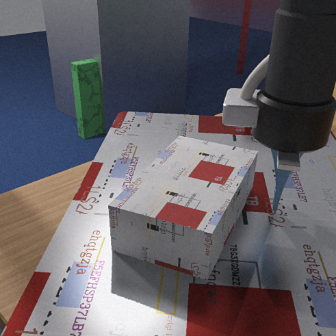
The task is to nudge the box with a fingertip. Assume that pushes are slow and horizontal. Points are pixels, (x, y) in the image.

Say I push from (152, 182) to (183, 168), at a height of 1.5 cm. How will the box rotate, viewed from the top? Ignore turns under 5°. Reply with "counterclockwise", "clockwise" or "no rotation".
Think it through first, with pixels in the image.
In the image, it goes mostly right.
The center of mass is at (191, 196). Projected to the push's height, it's at (190, 206).
The push's line passes above the center of mass.
Pushing right, above the center of mass, turns it clockwise.
Answer: clockwise
